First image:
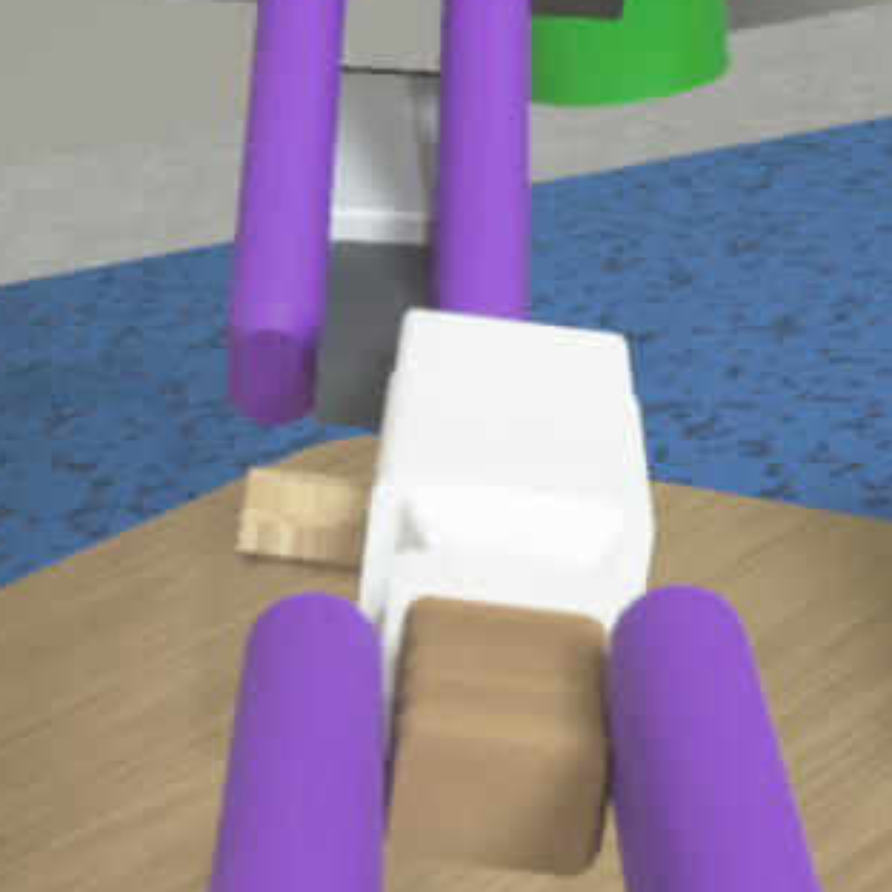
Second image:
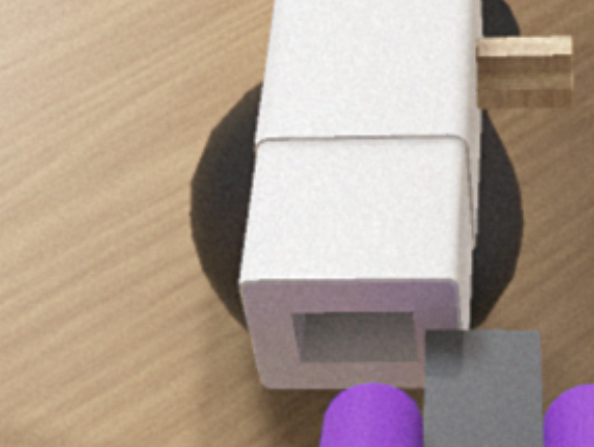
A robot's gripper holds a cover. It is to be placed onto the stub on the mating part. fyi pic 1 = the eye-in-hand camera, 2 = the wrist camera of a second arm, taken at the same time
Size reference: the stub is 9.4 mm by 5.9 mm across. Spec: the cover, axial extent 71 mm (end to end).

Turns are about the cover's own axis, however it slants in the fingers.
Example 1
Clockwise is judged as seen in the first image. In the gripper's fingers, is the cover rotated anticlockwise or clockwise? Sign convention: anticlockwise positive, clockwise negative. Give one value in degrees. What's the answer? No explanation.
-8
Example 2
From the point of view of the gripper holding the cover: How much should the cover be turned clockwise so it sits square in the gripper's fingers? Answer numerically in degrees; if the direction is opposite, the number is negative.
-8
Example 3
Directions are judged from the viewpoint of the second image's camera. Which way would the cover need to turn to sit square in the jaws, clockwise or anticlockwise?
Clockwise
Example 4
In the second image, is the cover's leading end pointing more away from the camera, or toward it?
Toward
